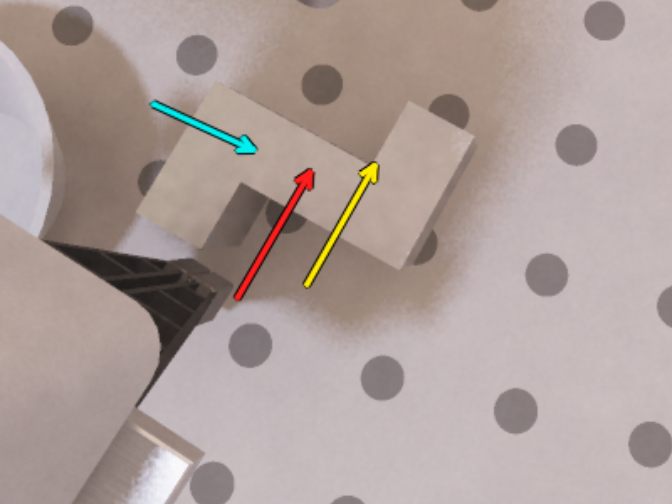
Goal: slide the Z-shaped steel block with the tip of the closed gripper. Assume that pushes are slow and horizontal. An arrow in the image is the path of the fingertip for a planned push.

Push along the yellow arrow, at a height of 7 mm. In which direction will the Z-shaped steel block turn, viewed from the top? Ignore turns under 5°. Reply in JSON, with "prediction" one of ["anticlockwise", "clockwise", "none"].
{"prediction": "anticlockwise"}
